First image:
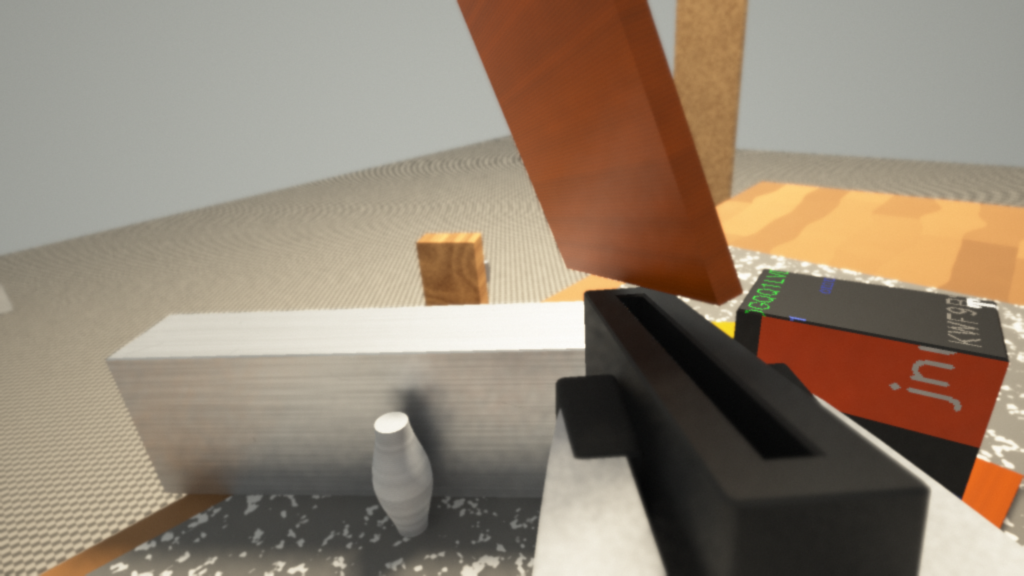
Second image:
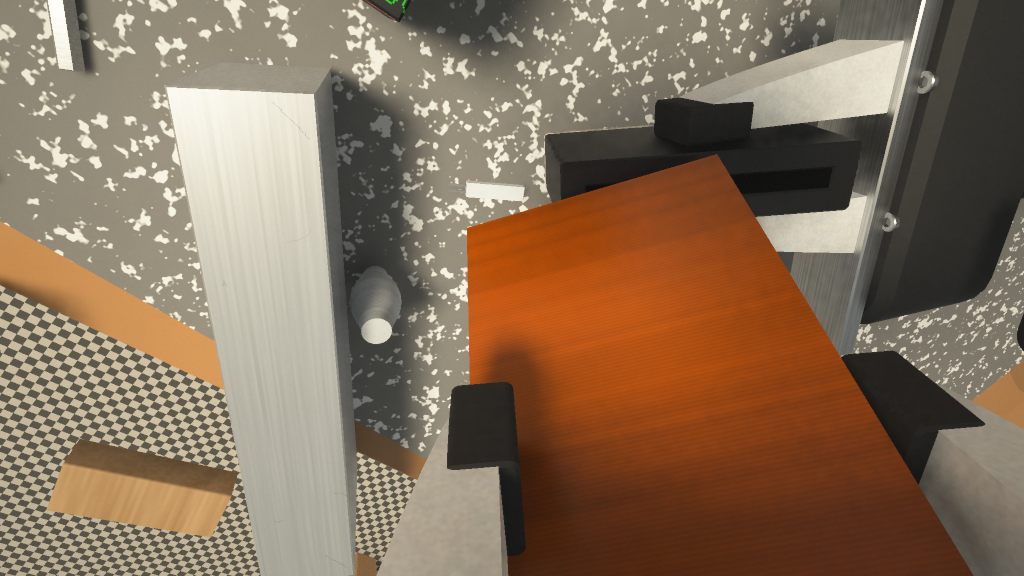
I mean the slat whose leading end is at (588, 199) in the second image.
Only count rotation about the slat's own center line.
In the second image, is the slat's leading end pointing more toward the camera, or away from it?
away
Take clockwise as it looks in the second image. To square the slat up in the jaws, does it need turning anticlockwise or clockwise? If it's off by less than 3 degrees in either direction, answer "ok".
clockwise
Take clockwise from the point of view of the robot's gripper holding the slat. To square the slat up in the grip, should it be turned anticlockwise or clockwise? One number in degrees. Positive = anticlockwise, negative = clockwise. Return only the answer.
-15
